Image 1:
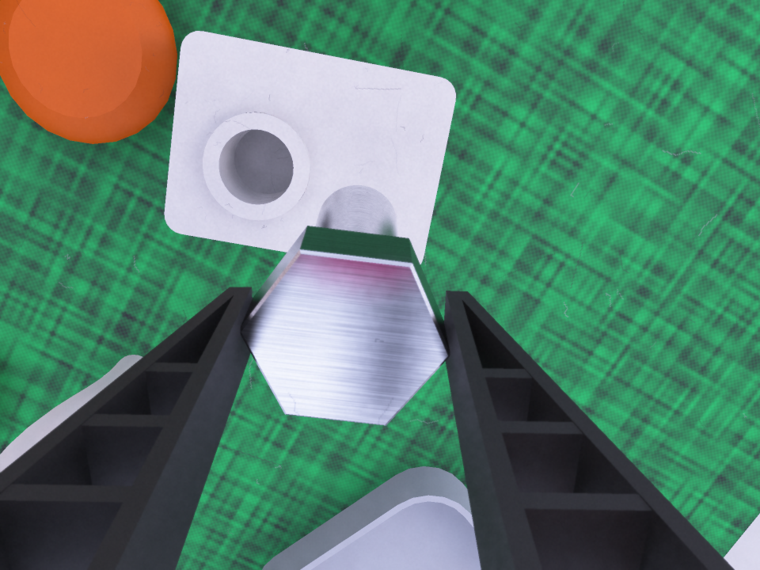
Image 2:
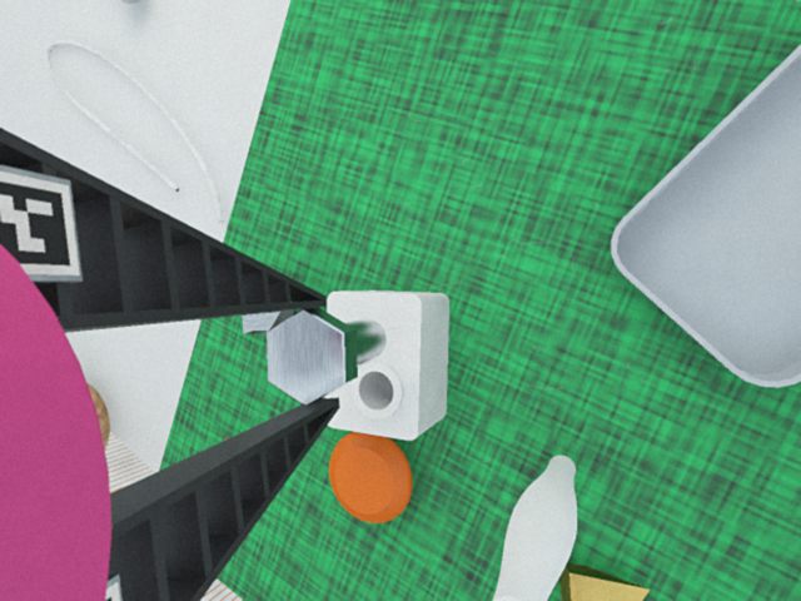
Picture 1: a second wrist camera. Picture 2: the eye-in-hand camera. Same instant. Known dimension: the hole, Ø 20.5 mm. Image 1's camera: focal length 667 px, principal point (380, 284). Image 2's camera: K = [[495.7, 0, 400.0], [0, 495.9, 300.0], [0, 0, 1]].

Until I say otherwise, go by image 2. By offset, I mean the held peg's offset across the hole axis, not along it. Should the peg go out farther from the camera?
Yes
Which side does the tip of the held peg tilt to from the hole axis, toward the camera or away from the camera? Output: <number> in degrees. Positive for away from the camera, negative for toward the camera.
7.3
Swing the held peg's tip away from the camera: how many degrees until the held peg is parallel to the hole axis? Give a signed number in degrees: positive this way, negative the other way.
-7.3
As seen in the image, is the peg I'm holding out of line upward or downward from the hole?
upward
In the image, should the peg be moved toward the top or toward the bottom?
Bottom
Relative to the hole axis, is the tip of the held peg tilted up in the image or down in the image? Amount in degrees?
up, 2.5 deg
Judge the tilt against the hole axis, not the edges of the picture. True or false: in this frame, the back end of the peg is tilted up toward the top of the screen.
False
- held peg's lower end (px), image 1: (357, 223)
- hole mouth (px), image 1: (256, 167)
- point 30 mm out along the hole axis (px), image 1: (235, 179)
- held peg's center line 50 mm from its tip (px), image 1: (348, 310)
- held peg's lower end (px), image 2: (366, 339)
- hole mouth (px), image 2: (375, 390)
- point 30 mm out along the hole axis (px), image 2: (346, 403)
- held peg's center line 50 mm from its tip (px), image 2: (320, 353)
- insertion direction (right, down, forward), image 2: [0.41, -0.03, 0.91]
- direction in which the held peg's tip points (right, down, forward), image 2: [0.28, -0.03, 0.96]
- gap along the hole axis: 23.4 mm
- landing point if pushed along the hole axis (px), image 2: (388, 334)
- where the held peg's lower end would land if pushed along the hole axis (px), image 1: (358, 209)
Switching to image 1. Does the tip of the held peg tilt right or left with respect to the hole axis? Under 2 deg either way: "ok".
ok
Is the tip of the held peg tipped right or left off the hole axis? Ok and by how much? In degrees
right, 1.1 deg
